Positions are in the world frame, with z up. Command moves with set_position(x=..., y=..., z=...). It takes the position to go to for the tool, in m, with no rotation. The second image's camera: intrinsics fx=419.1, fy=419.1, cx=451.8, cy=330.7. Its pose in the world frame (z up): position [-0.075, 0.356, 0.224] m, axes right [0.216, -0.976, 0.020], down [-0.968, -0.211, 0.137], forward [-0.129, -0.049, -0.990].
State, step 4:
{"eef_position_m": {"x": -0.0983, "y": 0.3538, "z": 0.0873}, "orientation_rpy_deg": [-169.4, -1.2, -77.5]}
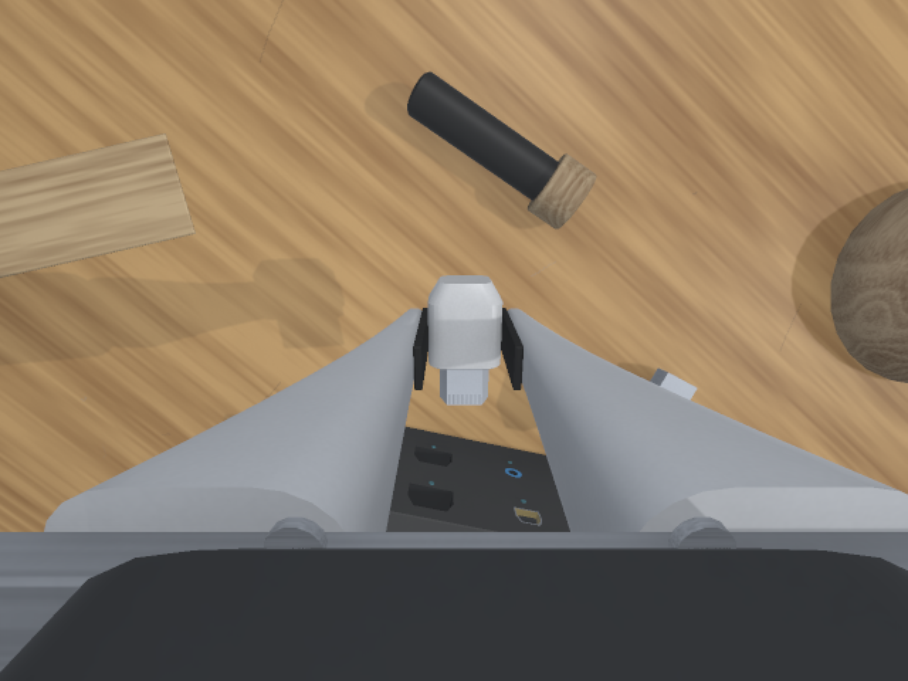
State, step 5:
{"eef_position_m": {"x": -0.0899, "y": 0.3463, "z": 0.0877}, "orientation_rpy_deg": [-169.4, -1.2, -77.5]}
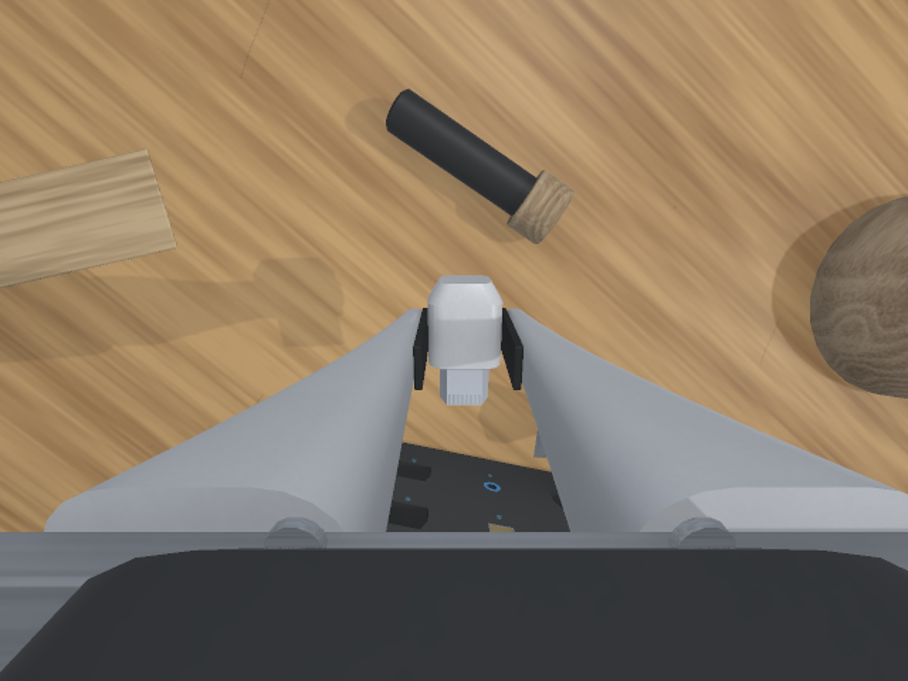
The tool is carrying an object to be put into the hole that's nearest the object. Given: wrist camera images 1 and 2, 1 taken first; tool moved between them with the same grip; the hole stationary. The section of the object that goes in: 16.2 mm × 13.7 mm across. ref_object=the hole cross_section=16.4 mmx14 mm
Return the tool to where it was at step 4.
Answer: set_position(x=-0.0983, y=0.3538, z=0.0873)
